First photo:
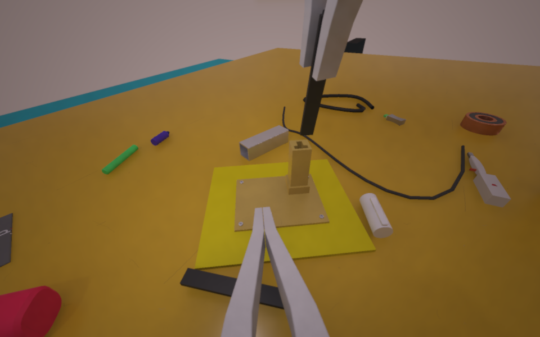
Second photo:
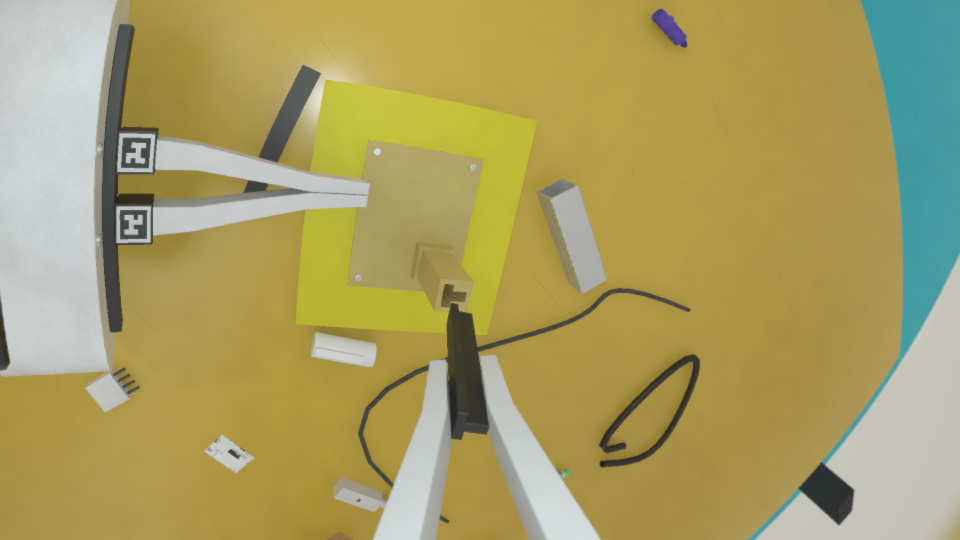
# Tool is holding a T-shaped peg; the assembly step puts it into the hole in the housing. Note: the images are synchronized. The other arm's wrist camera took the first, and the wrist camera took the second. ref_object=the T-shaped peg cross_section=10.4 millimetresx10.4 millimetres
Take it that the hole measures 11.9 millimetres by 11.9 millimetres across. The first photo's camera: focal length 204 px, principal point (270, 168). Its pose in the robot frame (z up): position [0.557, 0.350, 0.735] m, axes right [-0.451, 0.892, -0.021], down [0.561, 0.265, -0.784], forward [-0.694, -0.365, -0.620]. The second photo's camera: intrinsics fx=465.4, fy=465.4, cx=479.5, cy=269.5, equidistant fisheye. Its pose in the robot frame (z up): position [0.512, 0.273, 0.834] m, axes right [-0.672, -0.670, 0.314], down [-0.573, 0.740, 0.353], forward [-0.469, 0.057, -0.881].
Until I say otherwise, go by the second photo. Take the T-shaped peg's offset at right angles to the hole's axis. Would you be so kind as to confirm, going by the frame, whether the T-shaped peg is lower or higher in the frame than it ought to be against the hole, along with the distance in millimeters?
Lower, 3 mm
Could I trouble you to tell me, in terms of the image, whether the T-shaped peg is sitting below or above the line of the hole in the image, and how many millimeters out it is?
Below, 3 mm
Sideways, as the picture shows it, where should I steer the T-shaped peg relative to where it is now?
Further right
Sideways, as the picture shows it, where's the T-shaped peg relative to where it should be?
Too far left
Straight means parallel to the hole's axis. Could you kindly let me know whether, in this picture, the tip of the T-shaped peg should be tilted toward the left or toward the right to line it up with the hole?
The tip should be tilted toward the left.
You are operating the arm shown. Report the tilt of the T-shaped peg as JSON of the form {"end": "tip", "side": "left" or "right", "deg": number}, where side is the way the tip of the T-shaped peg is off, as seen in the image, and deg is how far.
{"end": "tip", "side": "right", "deg": 14}
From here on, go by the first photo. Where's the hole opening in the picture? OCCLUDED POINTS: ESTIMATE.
(300, 144)
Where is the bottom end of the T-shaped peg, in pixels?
(305, 131)
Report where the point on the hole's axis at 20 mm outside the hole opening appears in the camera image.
(302, 123)
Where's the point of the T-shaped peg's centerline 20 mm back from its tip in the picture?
(309, 111)
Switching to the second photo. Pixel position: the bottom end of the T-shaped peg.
(460, 314)
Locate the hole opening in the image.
(454, 296)
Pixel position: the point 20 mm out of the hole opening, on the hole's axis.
(466, 314)
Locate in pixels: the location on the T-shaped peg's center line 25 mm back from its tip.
(462, 340)
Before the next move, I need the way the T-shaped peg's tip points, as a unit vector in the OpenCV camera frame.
[-0.08, -0.33, 0.94]
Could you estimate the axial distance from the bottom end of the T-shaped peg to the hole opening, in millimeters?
13 mm
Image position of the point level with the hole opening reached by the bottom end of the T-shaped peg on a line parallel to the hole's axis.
(452, 302)
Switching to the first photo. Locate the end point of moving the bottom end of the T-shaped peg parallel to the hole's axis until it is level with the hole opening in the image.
(304, 144)
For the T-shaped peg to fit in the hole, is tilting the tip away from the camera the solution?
No
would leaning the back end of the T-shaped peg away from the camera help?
yes
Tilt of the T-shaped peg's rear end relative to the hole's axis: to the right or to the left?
Right
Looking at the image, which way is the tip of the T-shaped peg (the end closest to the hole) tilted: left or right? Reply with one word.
left
